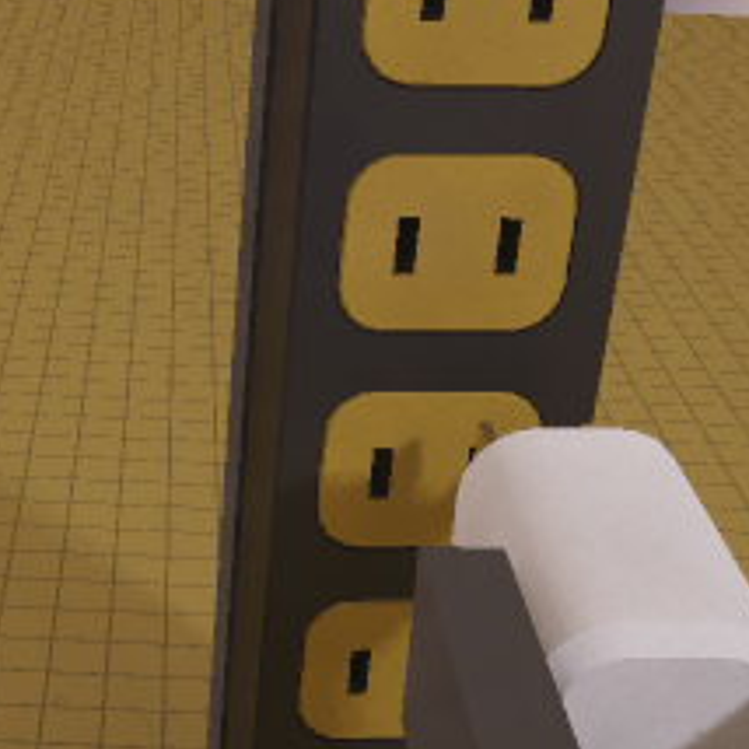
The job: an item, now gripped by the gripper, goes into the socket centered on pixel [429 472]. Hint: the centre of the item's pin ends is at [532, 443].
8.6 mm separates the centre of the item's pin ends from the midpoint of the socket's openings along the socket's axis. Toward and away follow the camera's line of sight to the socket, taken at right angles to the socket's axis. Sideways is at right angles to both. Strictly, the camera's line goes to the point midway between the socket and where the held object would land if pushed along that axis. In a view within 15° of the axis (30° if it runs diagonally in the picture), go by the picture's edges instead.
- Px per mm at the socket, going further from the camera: 6.6
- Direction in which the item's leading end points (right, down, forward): [0.00, -0.46, 0.89]
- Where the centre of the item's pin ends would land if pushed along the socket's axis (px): [513, 413]
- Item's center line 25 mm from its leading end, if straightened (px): [596, 545]
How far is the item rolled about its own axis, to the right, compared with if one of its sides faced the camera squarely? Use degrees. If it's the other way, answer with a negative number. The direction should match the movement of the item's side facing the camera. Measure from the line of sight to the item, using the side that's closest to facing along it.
27
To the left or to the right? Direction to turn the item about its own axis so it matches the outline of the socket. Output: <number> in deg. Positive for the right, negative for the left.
1
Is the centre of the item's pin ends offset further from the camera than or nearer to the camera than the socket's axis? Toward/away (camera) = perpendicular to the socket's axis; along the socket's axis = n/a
Nearer
